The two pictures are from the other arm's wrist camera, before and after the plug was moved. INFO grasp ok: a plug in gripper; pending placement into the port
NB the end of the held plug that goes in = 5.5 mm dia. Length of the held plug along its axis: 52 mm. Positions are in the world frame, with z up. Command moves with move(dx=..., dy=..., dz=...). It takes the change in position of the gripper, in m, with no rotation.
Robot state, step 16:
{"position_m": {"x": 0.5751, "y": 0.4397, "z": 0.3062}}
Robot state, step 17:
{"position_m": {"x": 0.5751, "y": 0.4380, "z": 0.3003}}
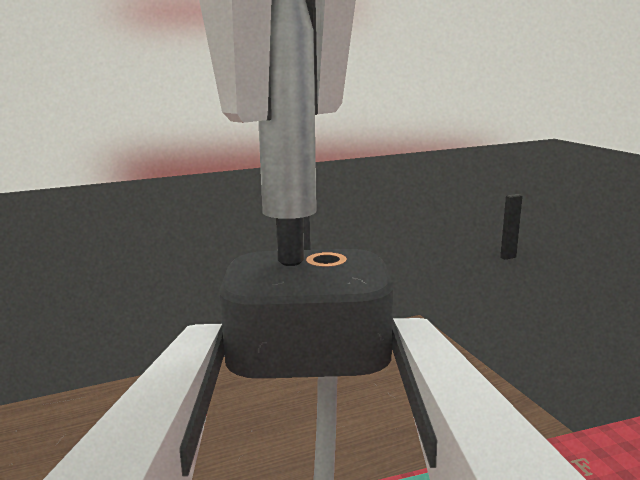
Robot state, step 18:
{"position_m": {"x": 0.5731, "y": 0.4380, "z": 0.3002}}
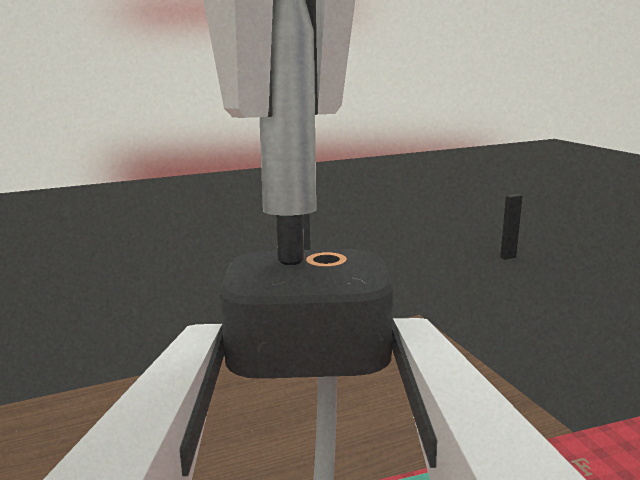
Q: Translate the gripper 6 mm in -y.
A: move(dx=0.0000, dy=-0.0060, dz=0.0000)
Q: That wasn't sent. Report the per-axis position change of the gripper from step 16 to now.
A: {"x": -0.0020, "y": -0.0017, "z": -0.0060}
